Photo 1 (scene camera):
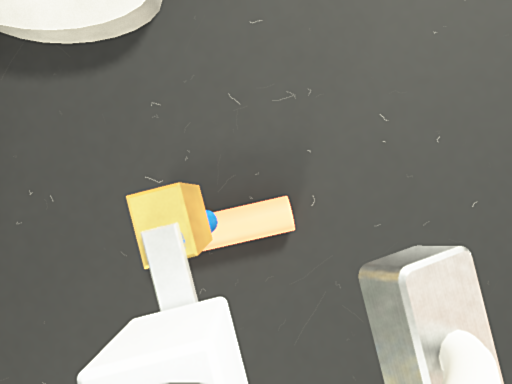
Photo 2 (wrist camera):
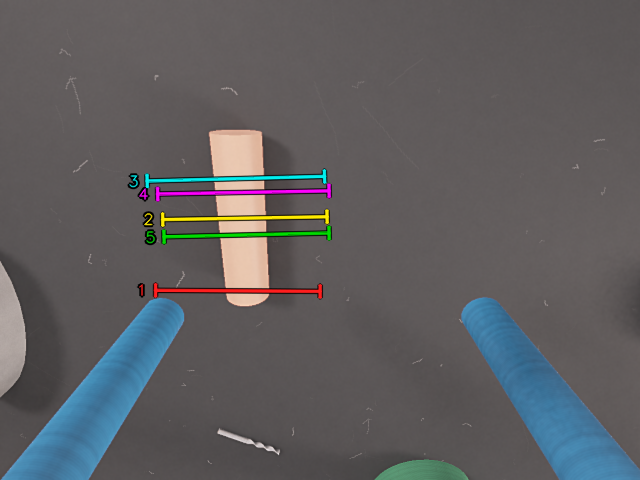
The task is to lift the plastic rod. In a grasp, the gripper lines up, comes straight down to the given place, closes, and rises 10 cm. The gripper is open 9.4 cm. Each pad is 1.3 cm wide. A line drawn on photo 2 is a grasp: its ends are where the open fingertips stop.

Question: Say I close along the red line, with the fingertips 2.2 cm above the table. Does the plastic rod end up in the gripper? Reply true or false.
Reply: false

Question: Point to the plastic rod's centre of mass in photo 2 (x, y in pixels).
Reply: (242, 221)
